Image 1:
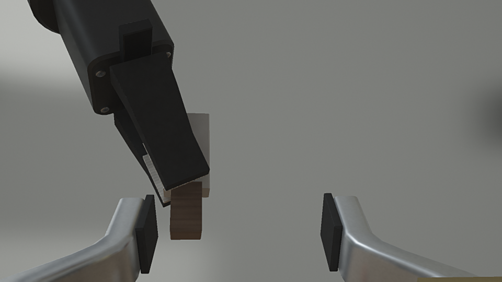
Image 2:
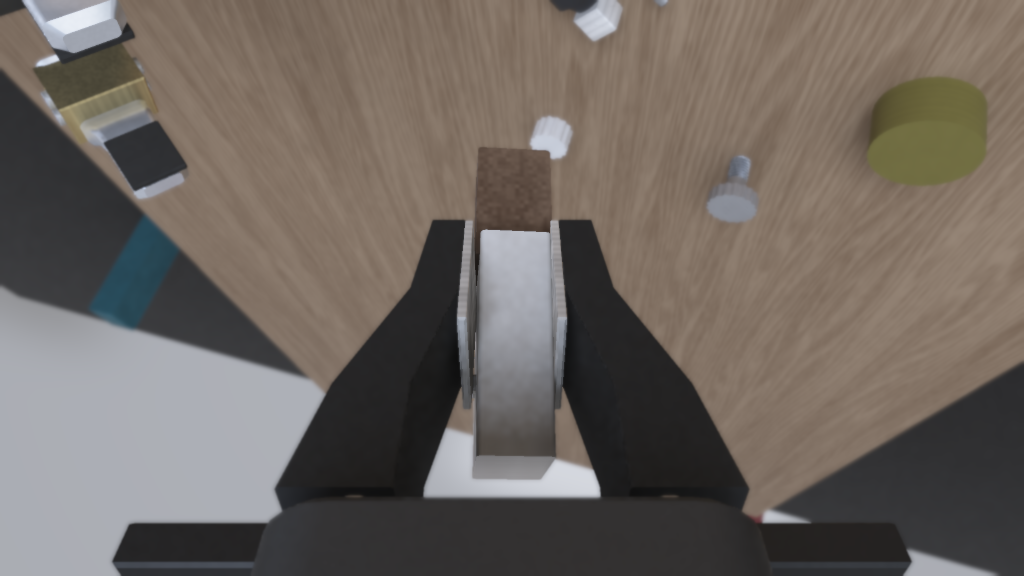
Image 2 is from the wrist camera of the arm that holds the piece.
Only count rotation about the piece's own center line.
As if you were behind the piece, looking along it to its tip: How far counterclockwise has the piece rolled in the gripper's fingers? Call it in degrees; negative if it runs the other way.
-5
